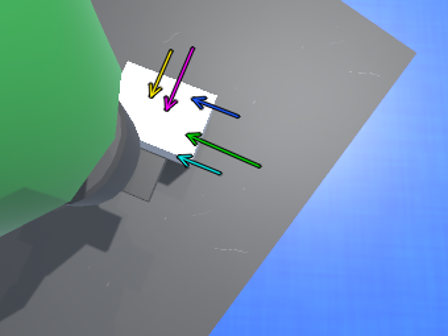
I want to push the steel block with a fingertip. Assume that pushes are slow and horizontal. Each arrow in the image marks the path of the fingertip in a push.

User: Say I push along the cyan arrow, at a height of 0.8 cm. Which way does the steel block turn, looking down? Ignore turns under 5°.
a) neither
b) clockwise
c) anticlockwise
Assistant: b
